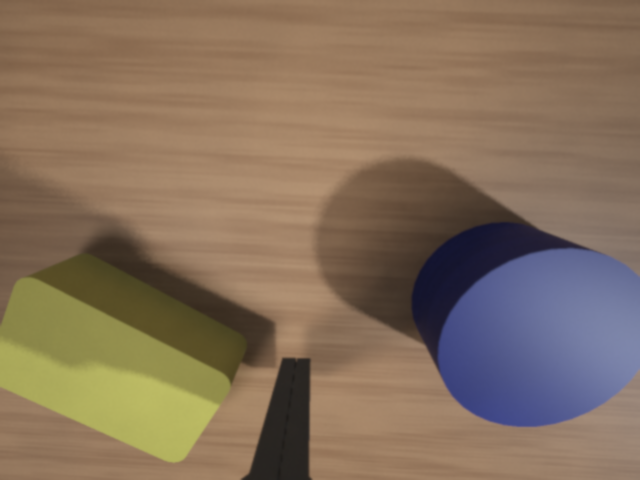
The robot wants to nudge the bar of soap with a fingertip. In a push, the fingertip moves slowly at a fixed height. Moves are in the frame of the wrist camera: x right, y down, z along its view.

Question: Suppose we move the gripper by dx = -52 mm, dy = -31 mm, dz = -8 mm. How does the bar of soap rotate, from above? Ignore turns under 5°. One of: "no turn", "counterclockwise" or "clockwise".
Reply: counterclockwise
